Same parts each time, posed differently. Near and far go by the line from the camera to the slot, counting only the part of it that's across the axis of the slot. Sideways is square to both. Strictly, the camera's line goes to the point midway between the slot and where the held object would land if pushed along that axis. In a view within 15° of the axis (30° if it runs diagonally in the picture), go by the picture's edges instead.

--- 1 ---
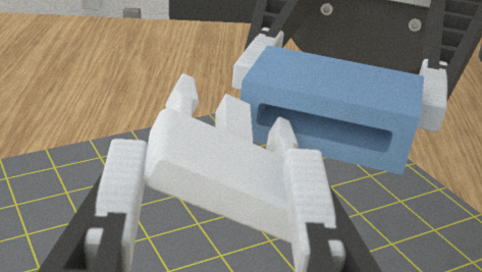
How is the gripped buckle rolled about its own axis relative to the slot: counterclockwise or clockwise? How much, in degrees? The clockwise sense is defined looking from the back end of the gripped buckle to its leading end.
clockwise, 22°
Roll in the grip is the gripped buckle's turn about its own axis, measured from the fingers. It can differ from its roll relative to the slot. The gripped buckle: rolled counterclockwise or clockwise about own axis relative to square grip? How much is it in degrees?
clockwise, 23°
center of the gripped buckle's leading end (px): [232, 106]
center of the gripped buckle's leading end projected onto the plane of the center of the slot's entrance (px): [237, 99]
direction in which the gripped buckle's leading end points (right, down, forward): [0.00, -0.60, 0.80]

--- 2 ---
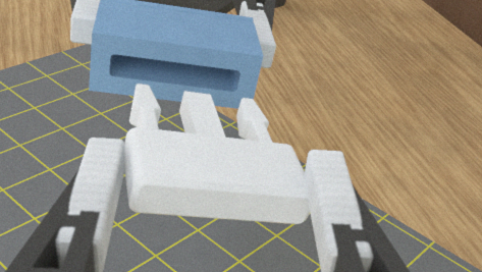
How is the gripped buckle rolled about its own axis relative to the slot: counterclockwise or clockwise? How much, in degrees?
clockwise, 4°
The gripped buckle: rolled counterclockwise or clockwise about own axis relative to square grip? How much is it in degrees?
clockwise, 11°
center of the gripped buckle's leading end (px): [194, 101]
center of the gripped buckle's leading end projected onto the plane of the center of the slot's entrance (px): [193, 77]
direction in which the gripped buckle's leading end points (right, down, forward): [-0.19, -0.63, 0.76]

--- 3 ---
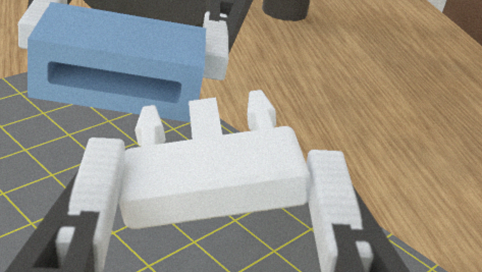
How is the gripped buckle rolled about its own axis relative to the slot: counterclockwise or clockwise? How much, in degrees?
counterclockwise, 17°
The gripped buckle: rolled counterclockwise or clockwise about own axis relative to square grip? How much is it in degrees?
counterclockwise, 10°
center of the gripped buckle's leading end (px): [203, 108]
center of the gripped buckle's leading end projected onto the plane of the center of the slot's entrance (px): [204, 94]
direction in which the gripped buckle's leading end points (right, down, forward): [-0.08, -0.58, 0.81]

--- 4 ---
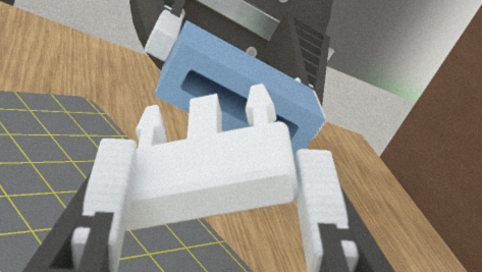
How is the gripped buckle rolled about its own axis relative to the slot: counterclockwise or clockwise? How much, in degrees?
counterclockwise, 41°
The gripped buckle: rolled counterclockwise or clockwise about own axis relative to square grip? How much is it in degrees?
counterclockwise, 16°
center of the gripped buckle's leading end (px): [206, 105]
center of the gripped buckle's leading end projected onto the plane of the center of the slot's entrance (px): [207, 89]
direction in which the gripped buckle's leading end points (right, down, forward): [0.00, -0.60, 0.80]

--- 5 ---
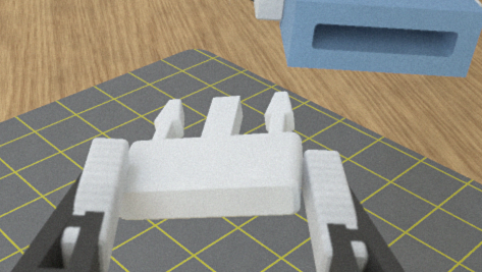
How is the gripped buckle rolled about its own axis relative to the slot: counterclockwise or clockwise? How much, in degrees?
counterclockwise, 12°
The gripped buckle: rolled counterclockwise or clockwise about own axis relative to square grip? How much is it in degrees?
counterclockwise, 12°
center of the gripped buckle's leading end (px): [228, 105]
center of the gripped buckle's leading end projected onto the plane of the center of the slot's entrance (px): [228, 101]
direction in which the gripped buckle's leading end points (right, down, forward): [0.14, -0.60, 0.79]
